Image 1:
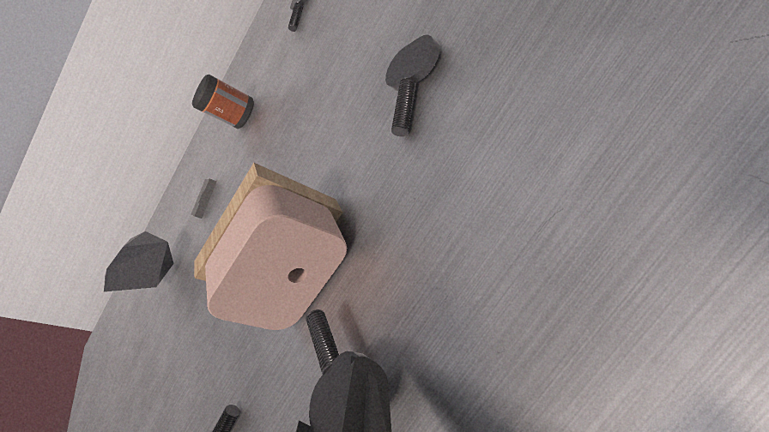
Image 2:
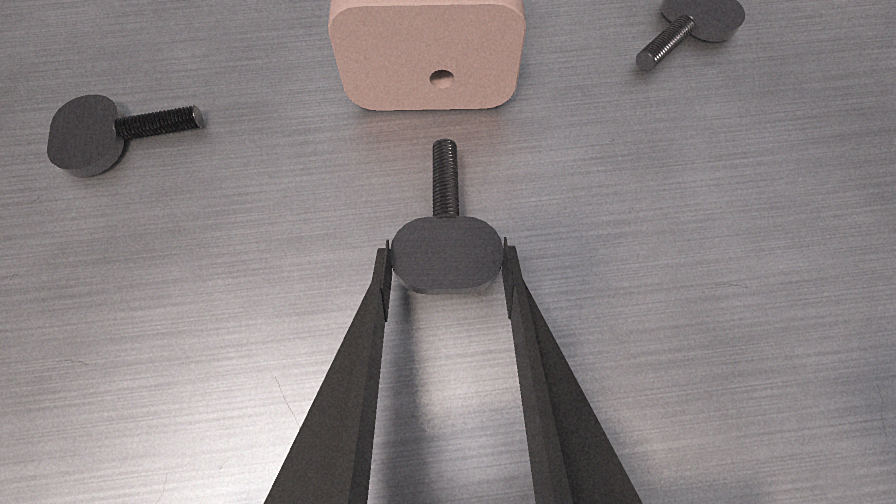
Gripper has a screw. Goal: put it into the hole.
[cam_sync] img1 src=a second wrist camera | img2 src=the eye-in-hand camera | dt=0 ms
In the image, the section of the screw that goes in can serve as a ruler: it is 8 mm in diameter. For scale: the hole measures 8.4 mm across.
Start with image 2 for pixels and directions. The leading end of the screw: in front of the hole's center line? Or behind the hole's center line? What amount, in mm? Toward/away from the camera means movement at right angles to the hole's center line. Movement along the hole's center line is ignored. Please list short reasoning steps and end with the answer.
Image 2: tip at [444, 145], hole at [442, 79]
Image 1: tip at [315, 316], hole at [297, 275]
Let g be the gap along the axis, d the offset away from image 2's camera, and s the offset to the right in image 2
s ≈ 0.5 mm
In image 2 it looks 19.9 mm out along the axis: 0.73 g + 0.69 d = 19.9
In image 1 it looks 2.0 mm across the axis (right is positive): 0.72 d + 0.69 s = 2.0
Solving: g = 25.1 mm, d = 2.3 mm
=> 2.3 mm behind
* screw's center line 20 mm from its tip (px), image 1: [327, 355]
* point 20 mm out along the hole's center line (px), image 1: [307, 306]
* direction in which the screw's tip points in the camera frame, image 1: [-0.35, -0.53, 0.77]
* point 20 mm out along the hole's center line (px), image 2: [442, 127]
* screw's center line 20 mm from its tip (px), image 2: [445, 200]
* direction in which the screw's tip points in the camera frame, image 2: [-0.02, -0.91, 0.41]
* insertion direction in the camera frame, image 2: [-0.02, -0.91, 0.41]
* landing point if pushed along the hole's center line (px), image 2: [443, 83]
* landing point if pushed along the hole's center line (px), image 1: [302, 276]
